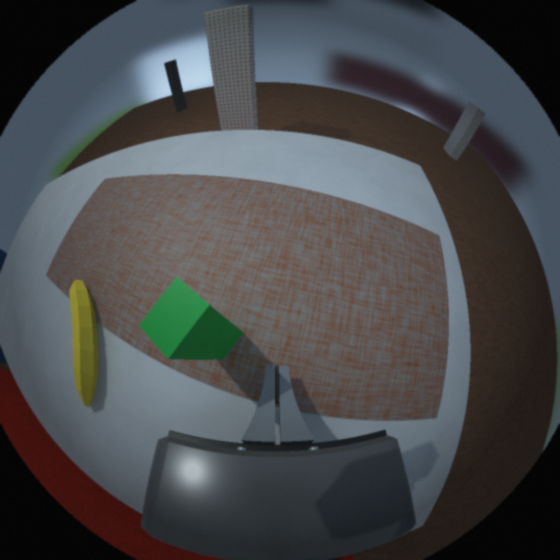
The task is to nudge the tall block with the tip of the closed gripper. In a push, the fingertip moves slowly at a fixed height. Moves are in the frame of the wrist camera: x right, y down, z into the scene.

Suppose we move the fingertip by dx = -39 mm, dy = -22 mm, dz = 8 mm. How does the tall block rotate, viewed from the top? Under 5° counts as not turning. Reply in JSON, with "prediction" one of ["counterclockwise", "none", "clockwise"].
{"prediction": "counterclockwise"}
